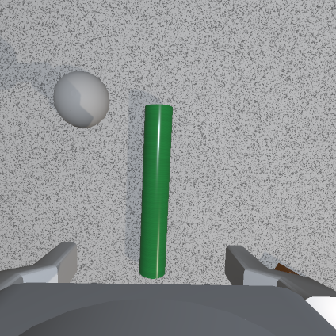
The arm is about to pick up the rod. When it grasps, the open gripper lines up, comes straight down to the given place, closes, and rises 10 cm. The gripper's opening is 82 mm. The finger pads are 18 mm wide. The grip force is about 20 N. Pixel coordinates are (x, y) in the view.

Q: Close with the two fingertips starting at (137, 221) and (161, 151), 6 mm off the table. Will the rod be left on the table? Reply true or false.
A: true
